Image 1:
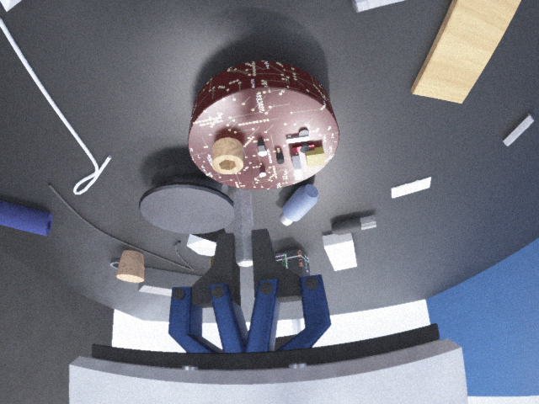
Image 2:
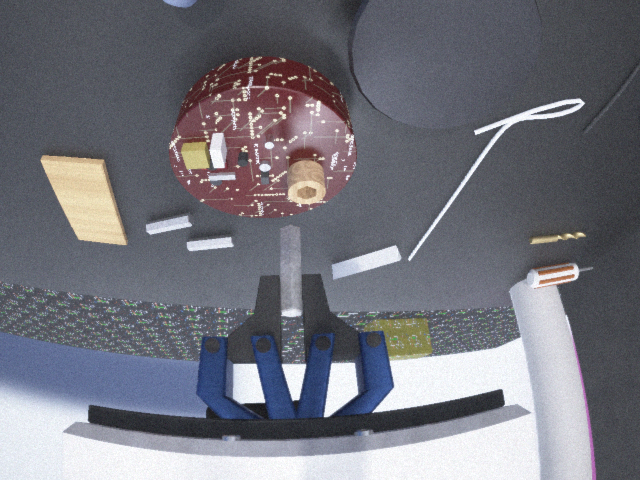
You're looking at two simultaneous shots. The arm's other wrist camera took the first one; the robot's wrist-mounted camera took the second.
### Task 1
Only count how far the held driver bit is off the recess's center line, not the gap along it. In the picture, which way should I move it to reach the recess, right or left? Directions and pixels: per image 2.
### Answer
right
